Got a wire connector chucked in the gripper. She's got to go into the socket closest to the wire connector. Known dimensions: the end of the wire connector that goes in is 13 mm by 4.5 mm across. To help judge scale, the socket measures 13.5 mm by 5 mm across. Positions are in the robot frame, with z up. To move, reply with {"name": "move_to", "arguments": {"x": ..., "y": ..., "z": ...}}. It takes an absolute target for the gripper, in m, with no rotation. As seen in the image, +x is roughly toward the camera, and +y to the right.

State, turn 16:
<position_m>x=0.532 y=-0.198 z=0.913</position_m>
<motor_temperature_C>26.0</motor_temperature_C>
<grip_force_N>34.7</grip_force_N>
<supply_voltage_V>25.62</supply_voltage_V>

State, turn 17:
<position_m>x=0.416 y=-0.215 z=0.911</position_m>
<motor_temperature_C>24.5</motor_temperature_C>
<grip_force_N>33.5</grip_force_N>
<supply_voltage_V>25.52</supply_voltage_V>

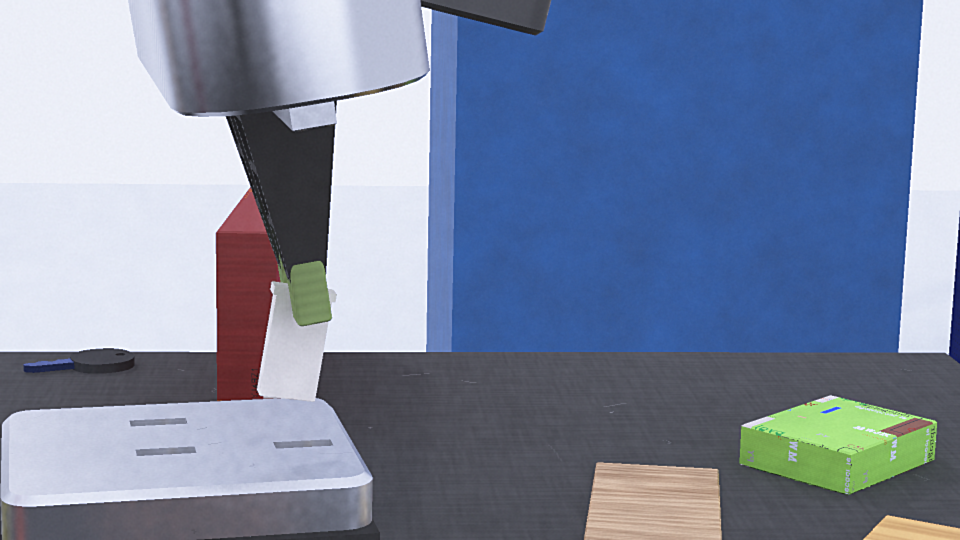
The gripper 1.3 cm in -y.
{"name": "move_to", "arguments": {"x": 0.416, "y": -0.228, "z": 0.911}}
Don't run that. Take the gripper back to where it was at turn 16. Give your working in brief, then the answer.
Now at x=0.416 y=-0.215 z=0.911
Move by x=0.116 y=0.017 z=0.002
x: 0.416 + 0.116 = 0.532
y: -0.215 + 0.017 = -0.198
z: 0.911 + 0.002 = 0.913
Answer: {"name": "move_to", "arguments": {"x": 0.532, "y": -0.198, "z": 0.913}}
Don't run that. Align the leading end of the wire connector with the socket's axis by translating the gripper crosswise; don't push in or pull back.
{"name": "move_to", "arguments": {"x": 0.414, "y": -0.211, "z": 0.911}}
